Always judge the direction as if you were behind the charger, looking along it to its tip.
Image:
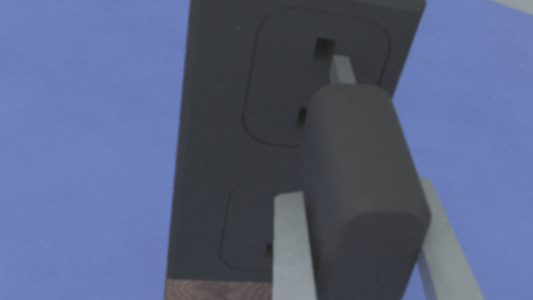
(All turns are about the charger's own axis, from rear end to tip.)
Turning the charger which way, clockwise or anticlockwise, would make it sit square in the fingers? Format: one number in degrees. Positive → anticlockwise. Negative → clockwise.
13
